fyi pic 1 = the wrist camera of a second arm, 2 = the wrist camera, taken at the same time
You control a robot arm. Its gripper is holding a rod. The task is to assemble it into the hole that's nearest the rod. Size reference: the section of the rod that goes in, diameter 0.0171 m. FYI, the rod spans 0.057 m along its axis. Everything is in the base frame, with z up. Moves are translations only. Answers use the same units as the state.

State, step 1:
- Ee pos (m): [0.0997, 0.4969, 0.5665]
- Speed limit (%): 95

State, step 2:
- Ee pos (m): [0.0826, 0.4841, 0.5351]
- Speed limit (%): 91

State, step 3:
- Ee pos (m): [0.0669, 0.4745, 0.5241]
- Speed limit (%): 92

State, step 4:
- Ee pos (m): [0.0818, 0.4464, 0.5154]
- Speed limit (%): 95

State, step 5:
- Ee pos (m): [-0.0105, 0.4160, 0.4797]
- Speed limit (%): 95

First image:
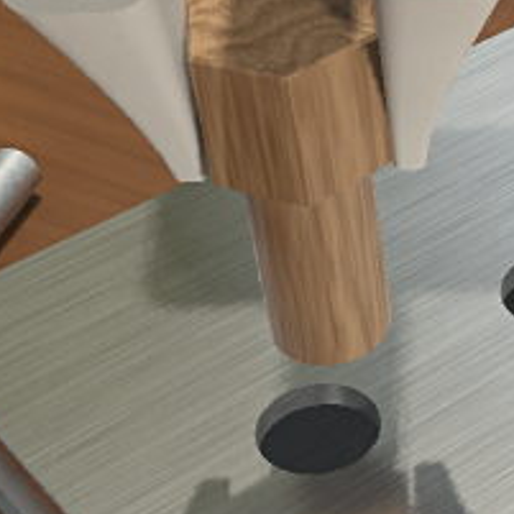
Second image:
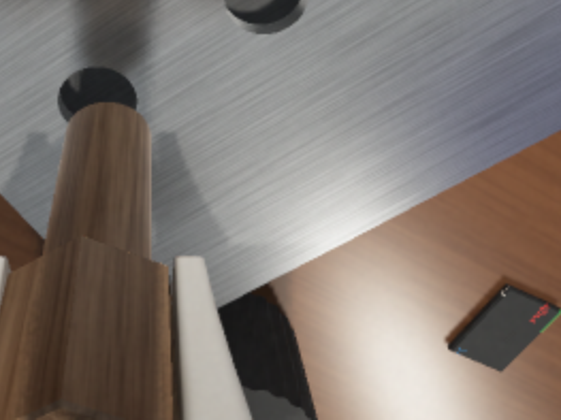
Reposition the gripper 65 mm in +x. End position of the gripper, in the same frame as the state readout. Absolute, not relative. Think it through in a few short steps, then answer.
Now at [-0.0105, 0.4160, 0.4797]
Move by [0.0650, 0.0000, 0.0000]
x: -0.0105 + 0.0650 = 0.0545
y: 0.4160 + 0.0000 = 0.4160
z: 0.4797 + 0.0000 = 0.4797
=> [0.0545, 0.4160, 0.4797]
